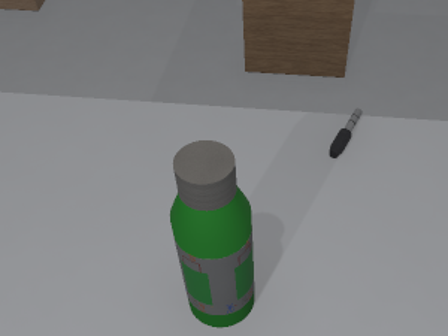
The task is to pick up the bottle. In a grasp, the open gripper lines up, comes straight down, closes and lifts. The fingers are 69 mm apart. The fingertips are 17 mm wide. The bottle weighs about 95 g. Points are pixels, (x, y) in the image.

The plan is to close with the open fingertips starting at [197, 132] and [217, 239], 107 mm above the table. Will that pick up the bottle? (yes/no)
yes
